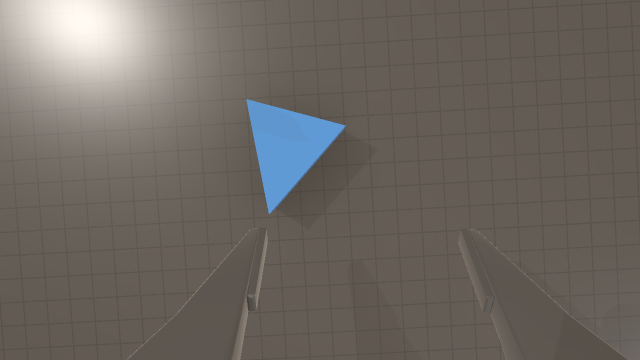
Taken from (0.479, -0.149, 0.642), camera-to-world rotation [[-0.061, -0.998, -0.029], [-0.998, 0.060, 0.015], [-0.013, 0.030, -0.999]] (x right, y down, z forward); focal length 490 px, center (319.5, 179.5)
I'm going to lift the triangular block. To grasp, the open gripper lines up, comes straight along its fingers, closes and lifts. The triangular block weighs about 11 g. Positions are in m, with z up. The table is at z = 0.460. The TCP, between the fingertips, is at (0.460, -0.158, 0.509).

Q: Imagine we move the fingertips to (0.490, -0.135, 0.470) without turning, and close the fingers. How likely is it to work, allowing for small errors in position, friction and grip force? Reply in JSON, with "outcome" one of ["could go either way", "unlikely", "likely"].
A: {"outcome": "likely"}

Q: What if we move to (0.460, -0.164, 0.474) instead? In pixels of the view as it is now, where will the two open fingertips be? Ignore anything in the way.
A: (297, 218) and (449, 219)
